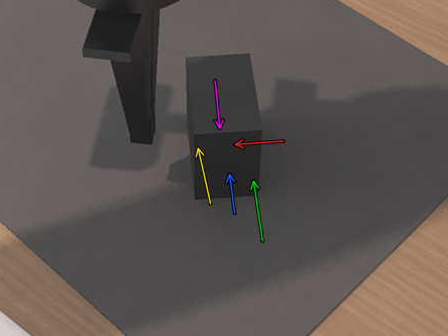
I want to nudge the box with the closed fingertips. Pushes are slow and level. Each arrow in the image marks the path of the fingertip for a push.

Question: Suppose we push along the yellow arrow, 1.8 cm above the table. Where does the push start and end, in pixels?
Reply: From [210, 203] to [198, 148]

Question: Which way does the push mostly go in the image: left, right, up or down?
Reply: up

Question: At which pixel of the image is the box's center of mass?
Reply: [222, 126]

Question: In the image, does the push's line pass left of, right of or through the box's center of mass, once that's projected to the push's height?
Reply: Left of it

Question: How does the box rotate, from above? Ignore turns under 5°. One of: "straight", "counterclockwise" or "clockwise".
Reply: clockwise
